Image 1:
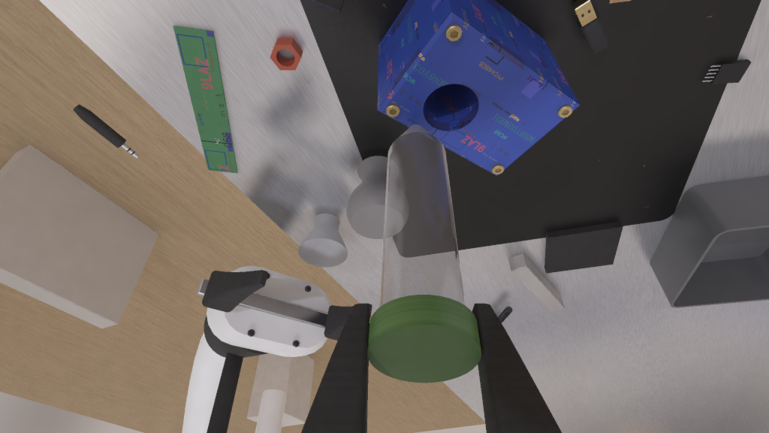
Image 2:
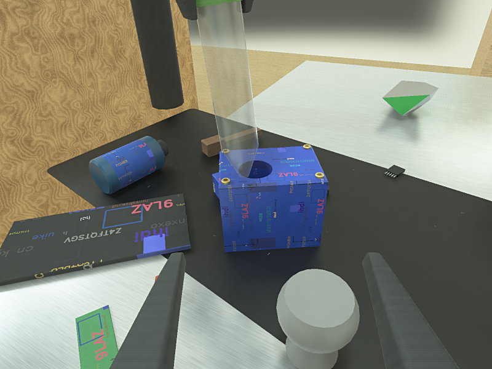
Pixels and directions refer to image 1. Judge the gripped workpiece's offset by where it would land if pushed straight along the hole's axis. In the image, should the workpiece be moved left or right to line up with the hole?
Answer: Right
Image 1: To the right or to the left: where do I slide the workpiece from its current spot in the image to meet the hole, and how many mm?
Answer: To the right, 18 mm
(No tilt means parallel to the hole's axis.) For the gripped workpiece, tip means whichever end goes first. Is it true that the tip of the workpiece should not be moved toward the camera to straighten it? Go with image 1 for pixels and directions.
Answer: No
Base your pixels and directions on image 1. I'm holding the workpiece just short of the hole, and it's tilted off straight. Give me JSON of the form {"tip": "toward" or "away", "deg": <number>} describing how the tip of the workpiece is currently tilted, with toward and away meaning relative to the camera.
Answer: {"tip": "away", "deg": 7}
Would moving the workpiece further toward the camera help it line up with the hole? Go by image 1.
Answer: Yes
